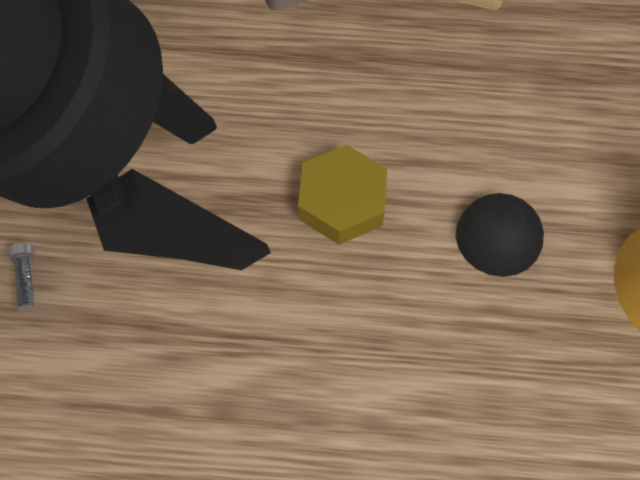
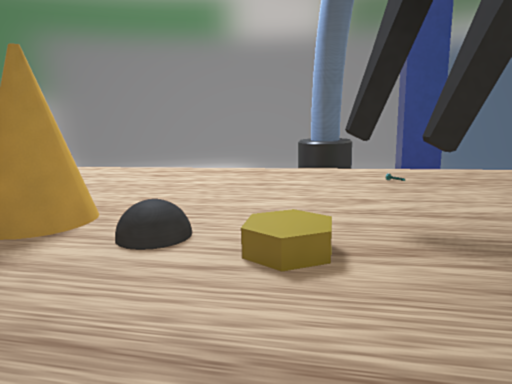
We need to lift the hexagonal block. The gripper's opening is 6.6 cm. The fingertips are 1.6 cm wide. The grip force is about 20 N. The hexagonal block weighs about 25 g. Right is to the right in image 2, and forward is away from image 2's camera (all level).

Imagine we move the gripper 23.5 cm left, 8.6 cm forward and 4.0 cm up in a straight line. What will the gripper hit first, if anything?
The cone
